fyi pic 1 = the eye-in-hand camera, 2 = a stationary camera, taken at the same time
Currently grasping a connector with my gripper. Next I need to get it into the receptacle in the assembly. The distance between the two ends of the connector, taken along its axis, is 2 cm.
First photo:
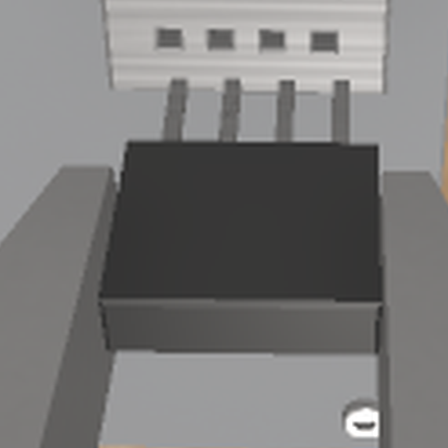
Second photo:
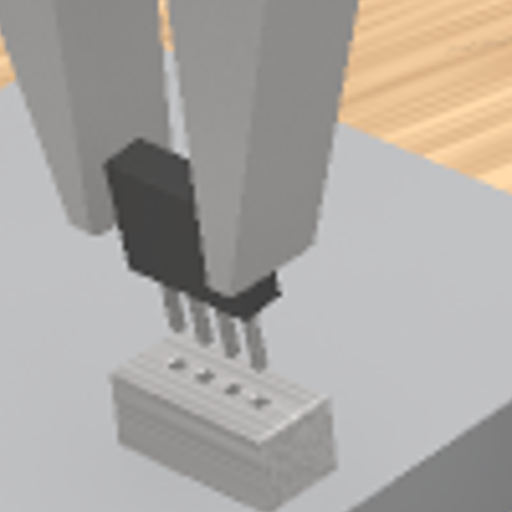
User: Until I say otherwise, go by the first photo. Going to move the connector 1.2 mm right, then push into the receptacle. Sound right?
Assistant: Not yet. That move goes the wrong way. Swing the connector's tail end 6° closer to the camera, pivoting on its leading end. Shift the connector 1.2 mm left. Then push it straight in.
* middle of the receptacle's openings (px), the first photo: (246, 41)
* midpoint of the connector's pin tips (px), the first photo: (260, 85)
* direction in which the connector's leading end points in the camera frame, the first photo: [0.01, -0.66, 0.75]
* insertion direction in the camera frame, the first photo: [0.01, -0.57, 0.82]
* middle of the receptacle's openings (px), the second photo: (219, 381)
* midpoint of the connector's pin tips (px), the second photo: (219, 347)
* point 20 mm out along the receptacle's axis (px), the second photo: (197, 197)
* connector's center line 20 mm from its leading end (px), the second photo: (179, 174)
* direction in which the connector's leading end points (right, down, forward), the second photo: [0.07, 0.83, 0.55]
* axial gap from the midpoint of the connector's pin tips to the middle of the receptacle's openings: 4.5 mm
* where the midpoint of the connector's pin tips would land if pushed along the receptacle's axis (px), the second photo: (224, 388)
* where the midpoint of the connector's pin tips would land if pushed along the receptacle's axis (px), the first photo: (263, 47)
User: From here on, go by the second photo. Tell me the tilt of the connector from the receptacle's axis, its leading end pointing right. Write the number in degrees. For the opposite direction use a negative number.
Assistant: 5
